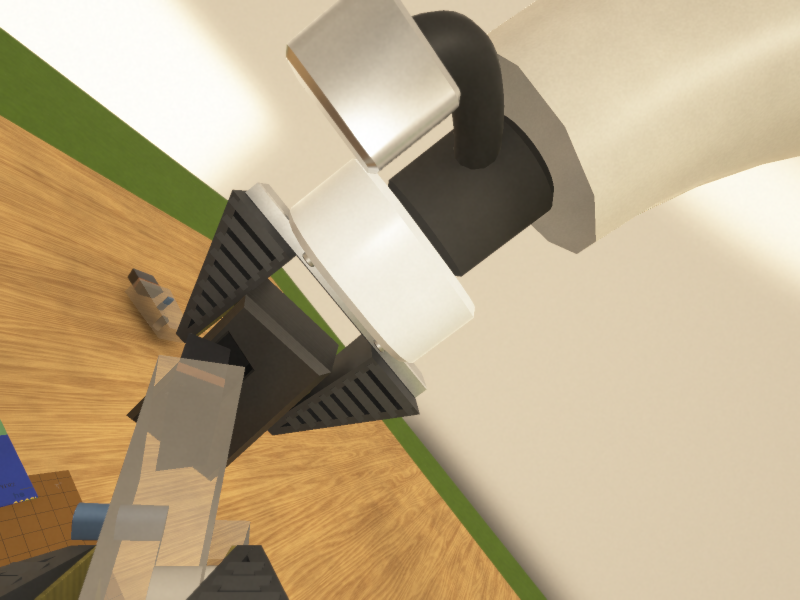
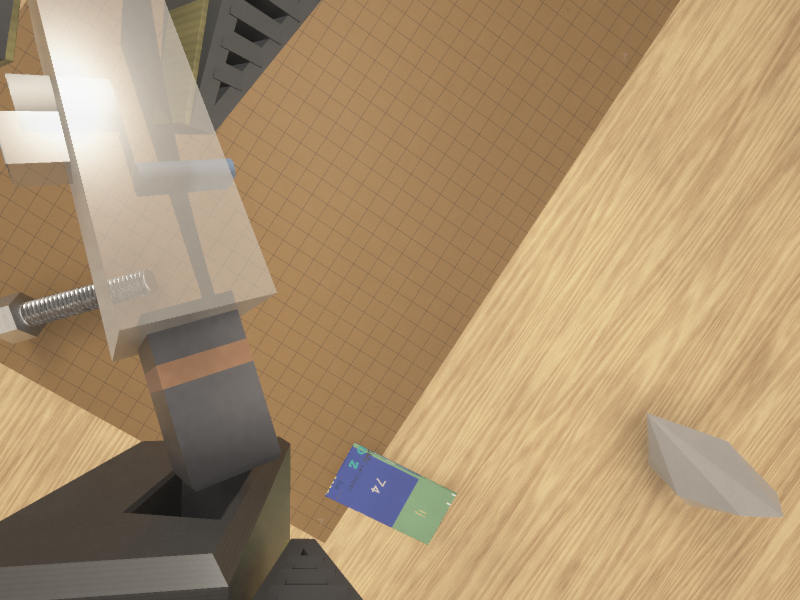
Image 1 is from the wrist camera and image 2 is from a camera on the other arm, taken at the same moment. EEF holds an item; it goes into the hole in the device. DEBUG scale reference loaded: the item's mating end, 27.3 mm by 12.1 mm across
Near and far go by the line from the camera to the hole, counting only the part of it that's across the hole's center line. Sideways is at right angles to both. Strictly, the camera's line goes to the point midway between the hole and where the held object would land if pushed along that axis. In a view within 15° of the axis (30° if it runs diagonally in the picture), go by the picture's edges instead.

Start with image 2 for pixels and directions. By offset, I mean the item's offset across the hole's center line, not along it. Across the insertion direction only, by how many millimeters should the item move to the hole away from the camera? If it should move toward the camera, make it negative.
+2.4 mm
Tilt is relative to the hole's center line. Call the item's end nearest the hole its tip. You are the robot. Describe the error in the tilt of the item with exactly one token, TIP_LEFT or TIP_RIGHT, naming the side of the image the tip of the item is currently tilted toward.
TIP_RIGHT
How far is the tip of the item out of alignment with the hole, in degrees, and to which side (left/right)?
17 degrees, right
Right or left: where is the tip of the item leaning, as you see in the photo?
right
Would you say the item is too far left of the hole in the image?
No
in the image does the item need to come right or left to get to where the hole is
left
